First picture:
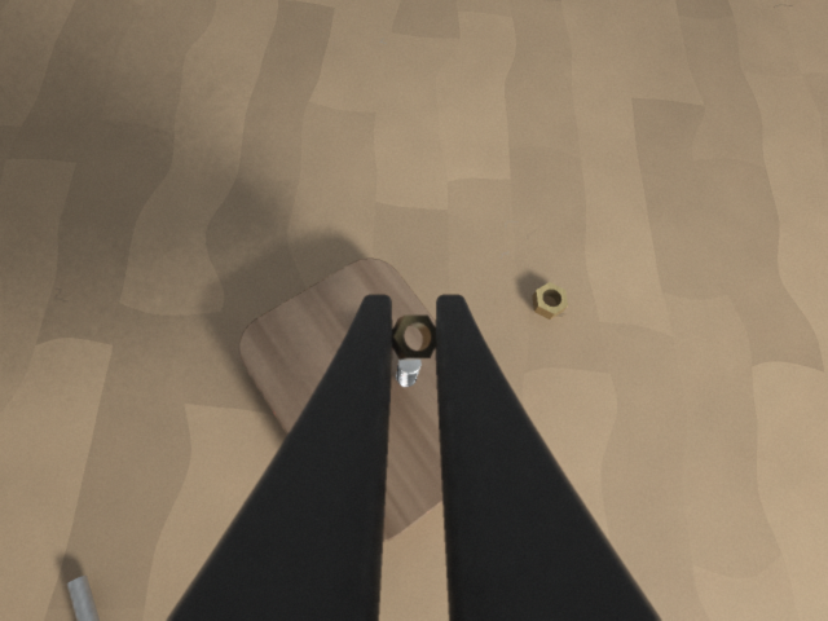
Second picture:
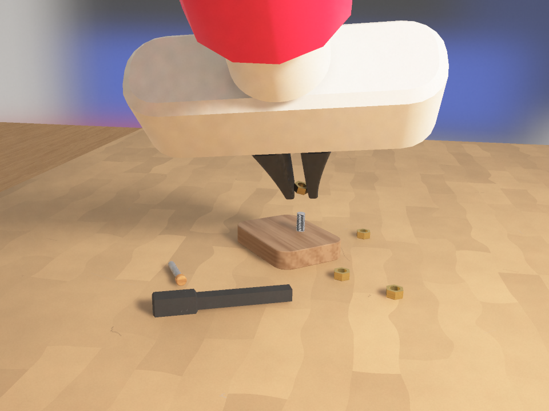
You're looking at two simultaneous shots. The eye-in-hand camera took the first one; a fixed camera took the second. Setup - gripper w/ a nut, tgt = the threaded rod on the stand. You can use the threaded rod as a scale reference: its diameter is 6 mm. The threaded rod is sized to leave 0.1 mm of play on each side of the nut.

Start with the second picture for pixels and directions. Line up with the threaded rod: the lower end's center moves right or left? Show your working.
Lower end at (300, 191), threaded rod at (301, 212)
Gap along the axis ≈ 15.8 mm
Pushed straight on, it lands at (299, 212)
Its miss has a component of 1.7 px left
Scale that way ≈ 1.41 px/mm
Offset = 1.7 / 1.41 = 1.2 mm
So: Right
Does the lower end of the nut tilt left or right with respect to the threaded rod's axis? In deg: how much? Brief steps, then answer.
Lower end at (300, 191)
10 mm back along its center line: (304, 178)
If it were straight, that would be at (300, 177)
The difference has a component of 3.7 px right
At about 1.44 px/mm, that's 3.7 / 1.44 = 2.6 mm
Its upper end leans asin(2.6 / 10) = 15° that way, so its lower end points left
So: Left, 15°
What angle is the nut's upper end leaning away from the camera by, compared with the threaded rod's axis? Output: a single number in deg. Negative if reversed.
-13
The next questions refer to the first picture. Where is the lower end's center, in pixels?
(409, 339)
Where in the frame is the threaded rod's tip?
(410, 362)
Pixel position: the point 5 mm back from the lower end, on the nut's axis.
(417, 336)
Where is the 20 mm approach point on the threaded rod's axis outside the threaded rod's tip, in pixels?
(416, 335)
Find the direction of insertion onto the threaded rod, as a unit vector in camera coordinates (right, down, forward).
[-0.08, 0.38, 0.92]
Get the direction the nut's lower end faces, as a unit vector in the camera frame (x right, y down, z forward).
[-0.34, 0.16, 0.92]
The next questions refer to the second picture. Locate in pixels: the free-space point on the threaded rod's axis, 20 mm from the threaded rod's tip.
(301, 185)
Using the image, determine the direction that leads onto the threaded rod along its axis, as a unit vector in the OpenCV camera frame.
[-0.02, 0.96, 0.29]
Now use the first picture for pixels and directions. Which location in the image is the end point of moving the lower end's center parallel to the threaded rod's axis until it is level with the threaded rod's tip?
(405, 360)
